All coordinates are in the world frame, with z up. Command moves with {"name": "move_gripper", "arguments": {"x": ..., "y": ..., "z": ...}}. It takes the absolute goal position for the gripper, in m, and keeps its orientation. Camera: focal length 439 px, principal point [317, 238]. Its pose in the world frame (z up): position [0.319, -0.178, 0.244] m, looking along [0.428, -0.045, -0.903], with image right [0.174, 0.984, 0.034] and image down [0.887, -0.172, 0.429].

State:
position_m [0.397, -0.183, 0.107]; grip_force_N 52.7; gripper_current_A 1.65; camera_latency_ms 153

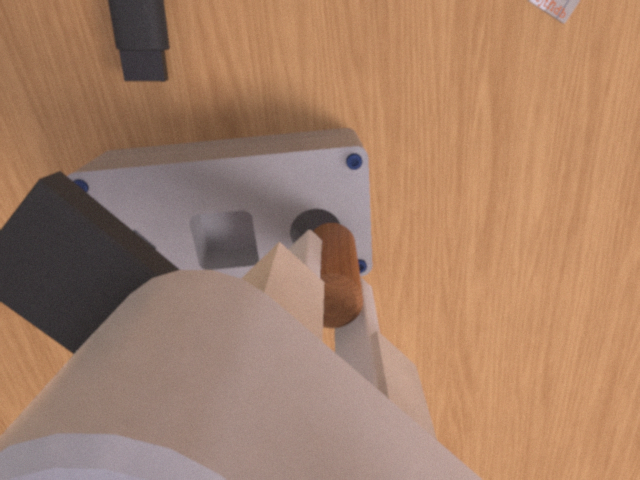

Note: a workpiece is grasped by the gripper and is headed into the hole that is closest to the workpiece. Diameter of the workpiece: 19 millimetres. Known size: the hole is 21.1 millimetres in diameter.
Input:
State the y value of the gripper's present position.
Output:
-0.183
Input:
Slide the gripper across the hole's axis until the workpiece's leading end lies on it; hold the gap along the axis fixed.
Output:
{"name": "move_gripper", "arguments": {"x": 0.392, "y": -0.189, "z": 0.107}}
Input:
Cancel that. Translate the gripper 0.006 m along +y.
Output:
{"name": "move_gripper", "arguments": {"x": 0.397, "y": -0.177, "z": 0.107}}
